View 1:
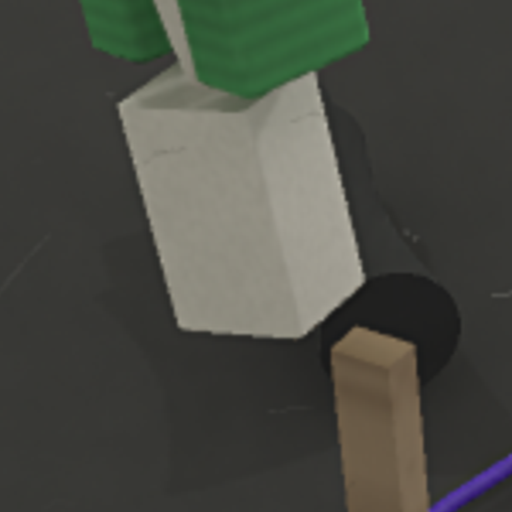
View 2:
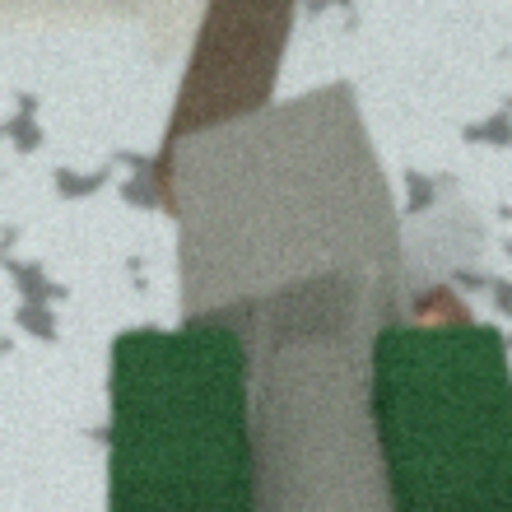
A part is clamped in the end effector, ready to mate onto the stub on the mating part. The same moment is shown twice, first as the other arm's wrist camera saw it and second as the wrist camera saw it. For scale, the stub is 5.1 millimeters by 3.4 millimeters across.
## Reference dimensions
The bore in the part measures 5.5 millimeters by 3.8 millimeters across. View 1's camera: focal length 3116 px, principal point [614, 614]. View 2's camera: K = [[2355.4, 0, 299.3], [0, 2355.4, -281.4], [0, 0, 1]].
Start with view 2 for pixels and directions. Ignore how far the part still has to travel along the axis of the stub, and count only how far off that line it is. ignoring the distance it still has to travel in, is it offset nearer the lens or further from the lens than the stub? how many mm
nearer the lens, 5.4 mm
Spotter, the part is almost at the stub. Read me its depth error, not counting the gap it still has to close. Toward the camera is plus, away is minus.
+5.4 mm
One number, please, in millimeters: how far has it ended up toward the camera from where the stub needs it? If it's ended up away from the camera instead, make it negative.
+5.4 mm
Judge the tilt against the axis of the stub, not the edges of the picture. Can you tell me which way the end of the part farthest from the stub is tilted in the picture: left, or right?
Right
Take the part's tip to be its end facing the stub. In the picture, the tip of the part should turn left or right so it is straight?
right
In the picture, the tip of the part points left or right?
left
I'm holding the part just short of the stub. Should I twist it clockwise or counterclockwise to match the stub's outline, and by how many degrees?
Clockwise, 4 degrees.
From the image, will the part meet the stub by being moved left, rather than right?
Yes
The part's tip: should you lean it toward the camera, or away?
toward
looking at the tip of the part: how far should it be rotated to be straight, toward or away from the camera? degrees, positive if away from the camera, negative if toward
-3°
